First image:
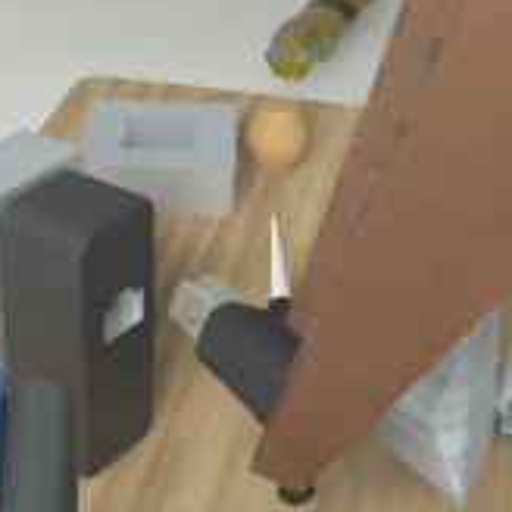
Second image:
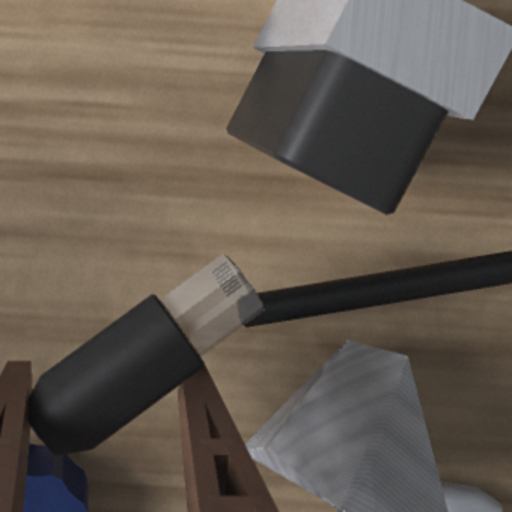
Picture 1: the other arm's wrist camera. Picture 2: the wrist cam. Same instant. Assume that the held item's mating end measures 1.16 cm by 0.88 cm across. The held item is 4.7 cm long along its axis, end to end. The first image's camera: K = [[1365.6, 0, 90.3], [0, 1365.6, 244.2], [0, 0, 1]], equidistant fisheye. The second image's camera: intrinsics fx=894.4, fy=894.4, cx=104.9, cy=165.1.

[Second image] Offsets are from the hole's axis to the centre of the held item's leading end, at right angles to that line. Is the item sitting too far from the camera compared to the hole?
No

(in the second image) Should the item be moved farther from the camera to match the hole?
Yes

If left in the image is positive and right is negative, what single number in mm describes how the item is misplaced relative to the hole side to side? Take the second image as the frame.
+2 mm

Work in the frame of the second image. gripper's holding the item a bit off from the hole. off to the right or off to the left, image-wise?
to the left

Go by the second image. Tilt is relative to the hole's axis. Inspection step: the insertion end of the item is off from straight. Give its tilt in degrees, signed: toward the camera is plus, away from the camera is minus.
-15°

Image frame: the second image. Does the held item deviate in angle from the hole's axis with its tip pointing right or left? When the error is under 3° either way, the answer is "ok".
right

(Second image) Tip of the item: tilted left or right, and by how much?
Right by 25°

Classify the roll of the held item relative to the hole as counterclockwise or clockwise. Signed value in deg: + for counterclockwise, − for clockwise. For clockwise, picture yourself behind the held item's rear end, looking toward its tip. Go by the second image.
-28
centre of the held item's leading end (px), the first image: x=199, y=301
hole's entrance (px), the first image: x=124, y=316
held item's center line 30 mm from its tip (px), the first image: x=276, y=373
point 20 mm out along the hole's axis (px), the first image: x=203, y=350
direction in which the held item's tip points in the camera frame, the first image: [-0.37, -0.37, 0.85]
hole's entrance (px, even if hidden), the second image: x=309, y=175
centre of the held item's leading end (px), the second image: x=244, y=281
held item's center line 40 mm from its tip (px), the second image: x=71, y=409
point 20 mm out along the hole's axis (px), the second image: x=263, y=262
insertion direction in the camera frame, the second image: [0.45, -0.89, -0.10]
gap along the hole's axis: 23 mm
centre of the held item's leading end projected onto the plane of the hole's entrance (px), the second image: x=302, y=172
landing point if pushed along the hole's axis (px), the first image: x=104, y=262

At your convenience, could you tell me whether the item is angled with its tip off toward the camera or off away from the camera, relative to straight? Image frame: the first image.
Away
